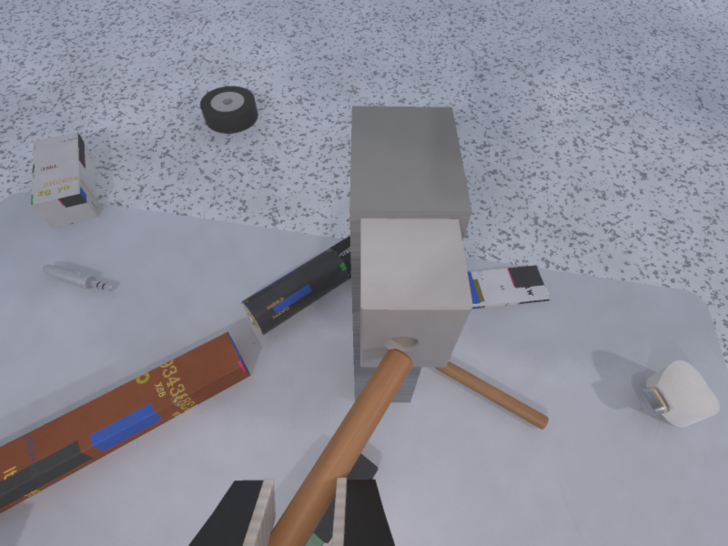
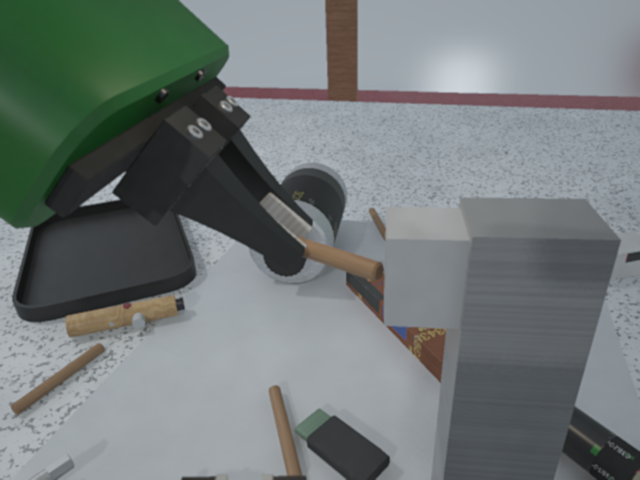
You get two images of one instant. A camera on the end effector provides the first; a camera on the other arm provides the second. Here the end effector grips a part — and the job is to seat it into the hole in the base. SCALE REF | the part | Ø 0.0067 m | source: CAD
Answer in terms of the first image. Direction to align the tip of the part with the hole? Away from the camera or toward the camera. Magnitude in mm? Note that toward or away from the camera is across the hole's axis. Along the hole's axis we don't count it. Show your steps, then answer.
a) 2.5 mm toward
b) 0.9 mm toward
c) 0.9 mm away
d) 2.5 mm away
The first image: tip at (402, 355), hole at (402, 344)
The second image: tip at (379, 272), hole at (385, 265)
Let g be the gap along the axis, d the offset away from the first image's camera, and s the offset to the right in the first image
s ≈ -0.2 mm
In the first image it looks 2.6 mm out along the axis: 0.91 g + 0.42 d = 2.6
In the second image it looks 2.2 mm across the axis (down is positive): 0.91 d + 0.42 s = 2.2
Solving: g = 1.7 mm, d = 2.5 mm
Answer: a

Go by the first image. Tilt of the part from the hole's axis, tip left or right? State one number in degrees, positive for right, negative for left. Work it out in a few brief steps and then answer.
Tip at (402, 355)
30 mm back along its center line: (327, 476)
If it were straight, that would be at (410, 501)
The difference has a component of 82.5 px left
At about 5.08 px/mm, that's 82.5 / 5.08 = 16.2 mm
Its rear end leans asin(16.2 / 30) = 33° that way, so its tip points right
Answer: 33
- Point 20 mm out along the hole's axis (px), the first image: (407, 435)
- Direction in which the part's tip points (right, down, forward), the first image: [0.53, -0.72, 0.44]
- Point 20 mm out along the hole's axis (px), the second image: (323, 264)
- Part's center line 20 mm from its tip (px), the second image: (331, 256)
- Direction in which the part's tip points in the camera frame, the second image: [0.77, 0.24, -0.60]
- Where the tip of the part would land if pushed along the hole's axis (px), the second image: (384, 272)
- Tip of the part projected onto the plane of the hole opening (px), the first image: (401, 348)

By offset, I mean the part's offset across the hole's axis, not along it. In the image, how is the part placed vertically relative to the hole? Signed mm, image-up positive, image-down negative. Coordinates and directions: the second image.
-2.2 mm

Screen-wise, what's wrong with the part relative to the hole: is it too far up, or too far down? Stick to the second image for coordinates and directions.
It's too far down on the screen.
